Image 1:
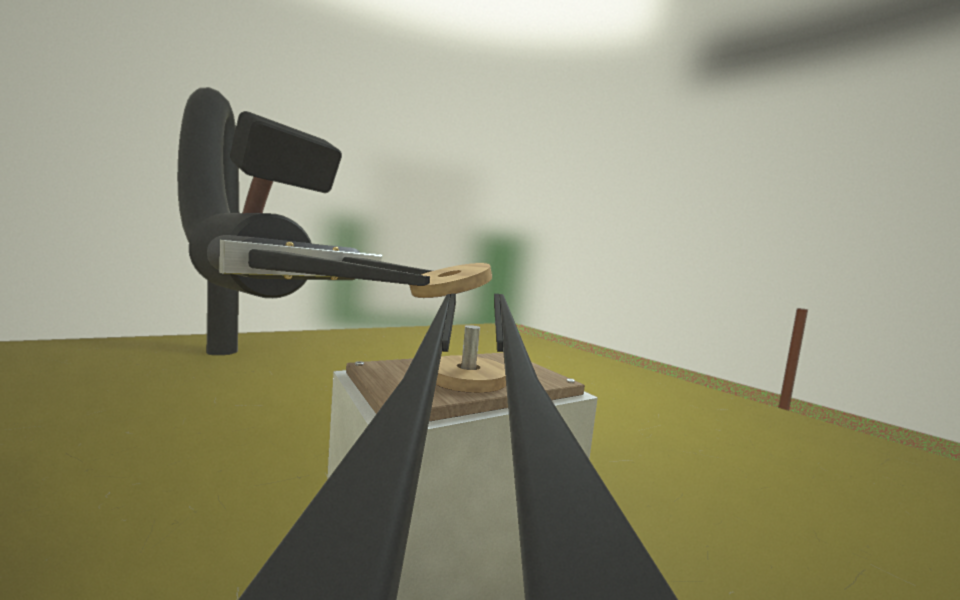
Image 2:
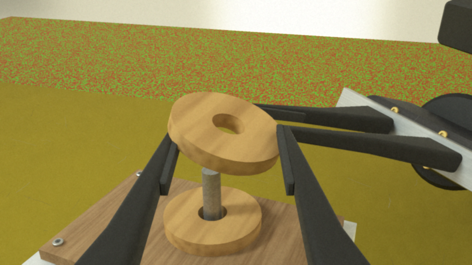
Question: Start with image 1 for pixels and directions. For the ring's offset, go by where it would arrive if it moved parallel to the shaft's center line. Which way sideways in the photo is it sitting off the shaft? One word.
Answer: left
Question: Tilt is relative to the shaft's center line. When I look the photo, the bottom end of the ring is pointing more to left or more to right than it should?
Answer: right
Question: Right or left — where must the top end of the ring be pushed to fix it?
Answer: It must be pushed to the right.
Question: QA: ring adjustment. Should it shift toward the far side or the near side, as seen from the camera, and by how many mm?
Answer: Near side, 2 mm
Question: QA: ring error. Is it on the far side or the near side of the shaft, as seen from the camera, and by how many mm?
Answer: Far side, 2 mm
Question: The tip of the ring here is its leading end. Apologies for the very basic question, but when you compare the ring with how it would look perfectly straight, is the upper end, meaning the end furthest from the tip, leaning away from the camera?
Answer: No
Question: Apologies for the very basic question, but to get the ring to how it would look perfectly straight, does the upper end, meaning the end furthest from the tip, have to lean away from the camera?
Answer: Yes
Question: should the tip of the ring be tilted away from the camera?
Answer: no
